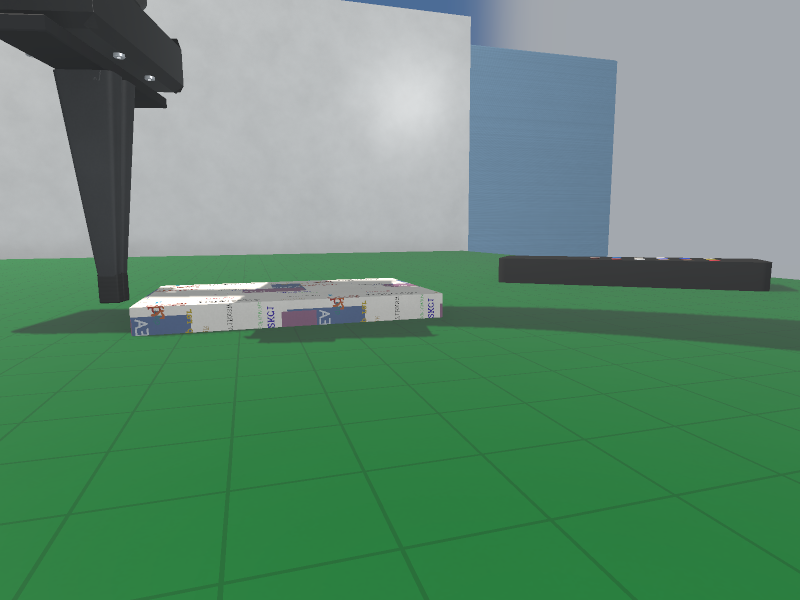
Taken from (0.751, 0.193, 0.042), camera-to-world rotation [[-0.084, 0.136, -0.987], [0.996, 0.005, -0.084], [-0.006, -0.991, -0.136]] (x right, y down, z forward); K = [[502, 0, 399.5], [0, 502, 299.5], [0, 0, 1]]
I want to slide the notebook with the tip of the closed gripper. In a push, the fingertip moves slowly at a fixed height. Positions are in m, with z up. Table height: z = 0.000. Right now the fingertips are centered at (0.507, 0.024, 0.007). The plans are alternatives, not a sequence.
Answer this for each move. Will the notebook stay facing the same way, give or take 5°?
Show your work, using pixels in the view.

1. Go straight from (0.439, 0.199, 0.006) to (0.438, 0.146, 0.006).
Center of mass: (291, 300)
Path: (451, 288) to (367, 288)
Looking along the push, its line passes 0.056 m right of the center of mass.
Pushing on the right turns it counterclockwise.
Answer: No.

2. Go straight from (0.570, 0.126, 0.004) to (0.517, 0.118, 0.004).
Center of mass: (291, 300)
Path: (262, 331) to (286, 309)
Looking along the push, its line passes 0.001 m right of the center of mass.
That leaves almost no lever to turn it.
Answer: Yes.

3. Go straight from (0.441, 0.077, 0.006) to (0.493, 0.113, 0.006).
Center of mass: (291, 300)
Path: (260, 288) to (291, 300)
The line of the push goes through the center of mass.
That leaves almost no lever to turn it.
Answer: Yes.

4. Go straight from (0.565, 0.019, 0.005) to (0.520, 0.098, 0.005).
Center of mass: (291, 300)
Path: (11, 325) to (244, 309)
Looking along the push, its line passes 0.015 m right of the center of mass.
Pushing on the right turns it counterclockwise.
Answer: No.

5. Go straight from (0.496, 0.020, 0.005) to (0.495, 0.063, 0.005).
Center of mass: (291, 300)
Path: (122, 302) to (198, 302)
Looking along the push, its line passes 0.001 m right of the center of mass.
That leaves almost no lever to turn it.
Answer: Yes.

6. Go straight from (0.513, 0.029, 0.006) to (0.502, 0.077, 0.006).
Center of mass: (291, 300)
Path: (116, 303) to (217, 301)
The line of the push goes through the center of mass.
That leaves almost no lever to turn it.
Answer: Yes.

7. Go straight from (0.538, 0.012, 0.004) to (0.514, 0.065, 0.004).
Center of mass: (291, 300)
Path: (46, 315) to (184, 308)
Looking along the push, its line passes 0.001 m left of the center of mass.
That leaves almost no lever to turn it.
Answer: Yes.
